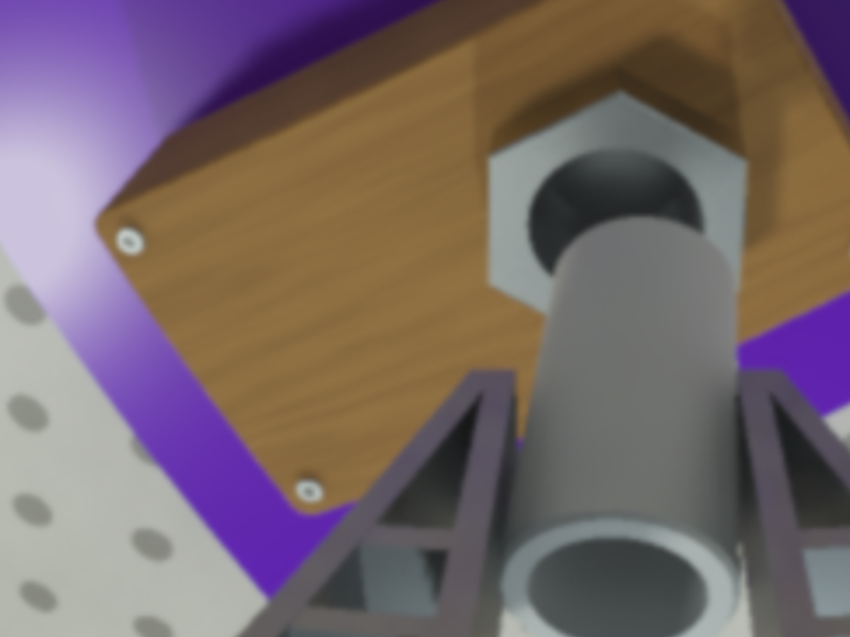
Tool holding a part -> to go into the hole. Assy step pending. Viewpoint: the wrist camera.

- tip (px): [644, 291]
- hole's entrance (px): [615, 227]
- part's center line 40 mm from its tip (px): [622, 540]
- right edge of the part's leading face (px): [735, 293]
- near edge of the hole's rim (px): [615, 148]
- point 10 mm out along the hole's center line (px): [615, 262]
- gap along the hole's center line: 26.1 mm
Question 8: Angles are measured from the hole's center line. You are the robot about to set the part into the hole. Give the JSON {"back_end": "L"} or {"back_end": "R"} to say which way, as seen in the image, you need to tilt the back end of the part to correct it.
{"back_end": "R"}
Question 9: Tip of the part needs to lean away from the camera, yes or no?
Yes
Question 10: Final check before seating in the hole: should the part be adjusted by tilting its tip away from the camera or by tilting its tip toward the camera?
It should be adjusted by tilting its tip 7° away from the camera.
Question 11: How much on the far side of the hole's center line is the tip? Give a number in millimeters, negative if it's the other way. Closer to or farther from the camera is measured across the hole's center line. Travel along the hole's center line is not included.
-4.6
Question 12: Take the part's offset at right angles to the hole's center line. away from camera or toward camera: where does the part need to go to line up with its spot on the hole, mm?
away from camera, 4.6 mm
